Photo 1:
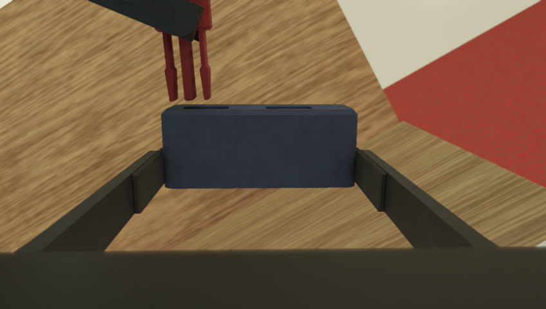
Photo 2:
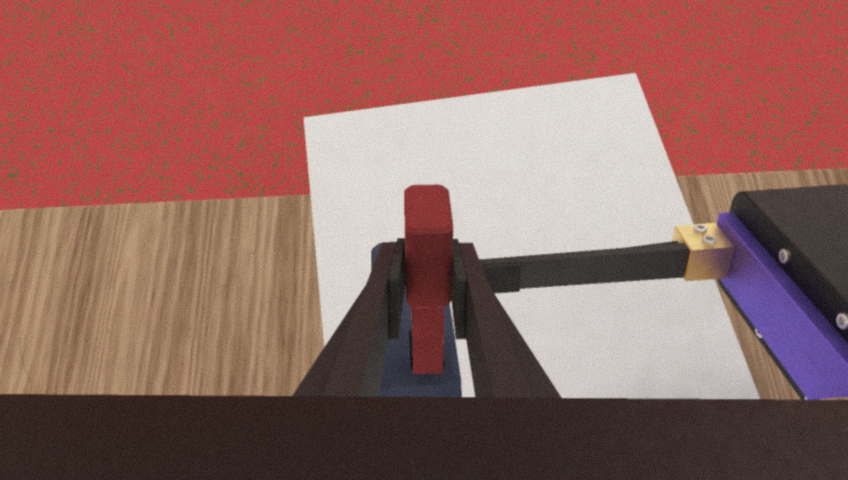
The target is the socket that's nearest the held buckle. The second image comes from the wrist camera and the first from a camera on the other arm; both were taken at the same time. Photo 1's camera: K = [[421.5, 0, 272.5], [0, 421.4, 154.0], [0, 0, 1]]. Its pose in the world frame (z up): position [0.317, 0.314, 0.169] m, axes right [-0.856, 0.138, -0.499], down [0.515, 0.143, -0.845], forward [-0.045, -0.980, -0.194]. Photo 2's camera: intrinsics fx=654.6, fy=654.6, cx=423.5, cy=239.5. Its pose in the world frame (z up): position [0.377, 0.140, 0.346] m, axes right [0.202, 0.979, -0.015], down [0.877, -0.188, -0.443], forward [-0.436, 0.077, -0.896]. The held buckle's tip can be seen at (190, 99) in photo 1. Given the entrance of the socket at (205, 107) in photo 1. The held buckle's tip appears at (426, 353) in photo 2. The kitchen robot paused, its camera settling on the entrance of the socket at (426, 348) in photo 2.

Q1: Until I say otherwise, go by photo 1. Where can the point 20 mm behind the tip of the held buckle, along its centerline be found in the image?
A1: (185, 45)

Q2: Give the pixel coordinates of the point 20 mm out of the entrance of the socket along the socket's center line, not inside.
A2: (204, 54)

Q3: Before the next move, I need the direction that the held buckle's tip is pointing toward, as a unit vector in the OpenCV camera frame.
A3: [0.04, 0.97, 0.26]

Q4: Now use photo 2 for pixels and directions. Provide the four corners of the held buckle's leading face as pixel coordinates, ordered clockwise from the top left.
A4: (411, 335), (439, 334), (442, 373), (413, 374)

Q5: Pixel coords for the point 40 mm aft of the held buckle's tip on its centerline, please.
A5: (427, 235)

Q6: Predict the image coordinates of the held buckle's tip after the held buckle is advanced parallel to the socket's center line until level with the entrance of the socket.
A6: (427, 362)

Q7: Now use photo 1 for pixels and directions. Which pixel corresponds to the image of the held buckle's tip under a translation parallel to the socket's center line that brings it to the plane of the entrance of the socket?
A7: (191, 107)

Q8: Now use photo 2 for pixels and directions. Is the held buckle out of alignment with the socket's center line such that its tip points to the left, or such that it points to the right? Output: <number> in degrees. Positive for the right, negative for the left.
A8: -3

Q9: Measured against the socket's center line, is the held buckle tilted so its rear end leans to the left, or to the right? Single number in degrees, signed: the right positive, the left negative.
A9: 3

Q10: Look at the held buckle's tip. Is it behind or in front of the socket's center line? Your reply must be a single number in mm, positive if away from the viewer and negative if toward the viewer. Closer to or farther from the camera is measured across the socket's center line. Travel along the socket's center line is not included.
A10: -6

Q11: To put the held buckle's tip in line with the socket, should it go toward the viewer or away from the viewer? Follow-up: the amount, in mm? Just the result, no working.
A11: away, 6 mm

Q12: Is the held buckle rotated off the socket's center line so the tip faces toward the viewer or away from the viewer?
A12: away

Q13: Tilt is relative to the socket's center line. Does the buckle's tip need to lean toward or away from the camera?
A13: It needs to lean toward the camera.
